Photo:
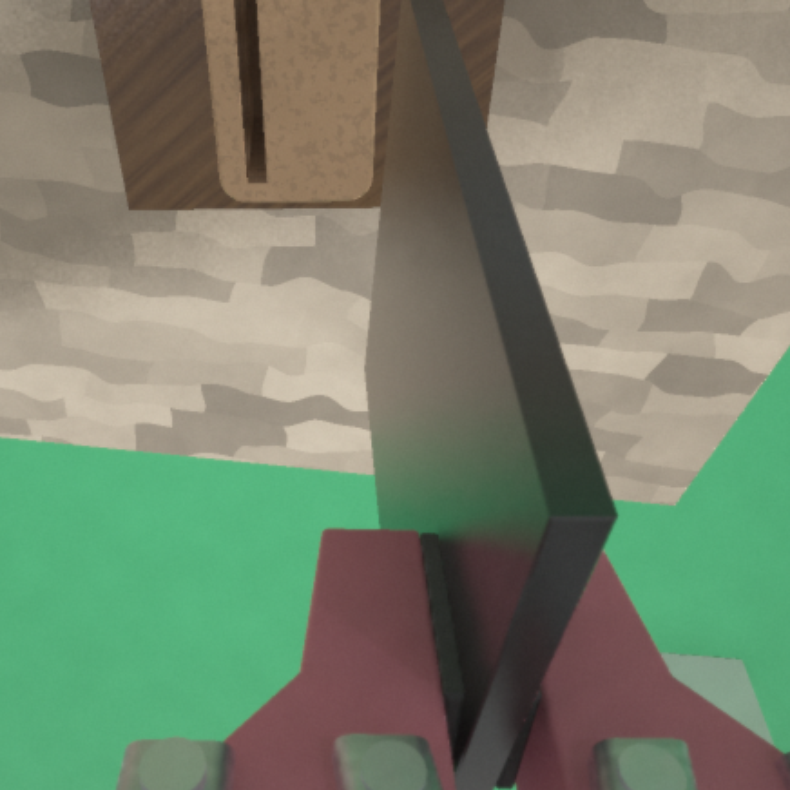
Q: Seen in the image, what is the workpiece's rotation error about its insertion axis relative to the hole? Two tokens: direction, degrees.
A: clockwise 3
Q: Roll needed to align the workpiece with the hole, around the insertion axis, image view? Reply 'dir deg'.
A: ccw 3
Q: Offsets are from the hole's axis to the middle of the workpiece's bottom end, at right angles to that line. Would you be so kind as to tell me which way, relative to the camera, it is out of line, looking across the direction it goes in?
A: Toward the camera
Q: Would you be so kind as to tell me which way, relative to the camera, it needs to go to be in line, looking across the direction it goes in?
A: Away from the camera
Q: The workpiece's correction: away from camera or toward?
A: Away from the camera.
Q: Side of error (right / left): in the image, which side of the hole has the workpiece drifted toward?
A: Right
